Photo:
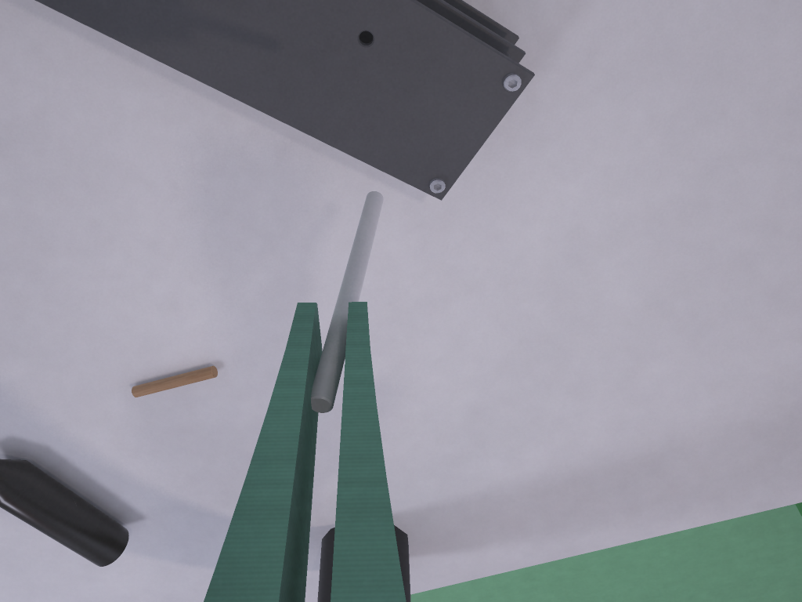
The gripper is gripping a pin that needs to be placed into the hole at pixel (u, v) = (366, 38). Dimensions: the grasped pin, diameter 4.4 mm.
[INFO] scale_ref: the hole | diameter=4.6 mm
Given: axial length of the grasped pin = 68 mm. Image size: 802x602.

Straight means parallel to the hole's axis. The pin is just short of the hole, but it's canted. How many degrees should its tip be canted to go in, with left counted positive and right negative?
+8°
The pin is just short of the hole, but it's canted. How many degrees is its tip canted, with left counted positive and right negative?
-8°
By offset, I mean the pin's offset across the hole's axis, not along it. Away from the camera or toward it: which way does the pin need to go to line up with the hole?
toward
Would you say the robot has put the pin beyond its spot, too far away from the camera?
Yes
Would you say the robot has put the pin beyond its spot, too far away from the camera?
Yes
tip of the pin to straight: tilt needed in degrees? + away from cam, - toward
-2°
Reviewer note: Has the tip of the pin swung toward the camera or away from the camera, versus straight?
The tip has swung 2° away from the camera.
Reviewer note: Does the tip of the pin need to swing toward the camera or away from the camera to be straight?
The tip needs to swing 2° toward the camera.
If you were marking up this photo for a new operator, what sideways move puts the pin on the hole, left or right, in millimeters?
Left, 3 mm
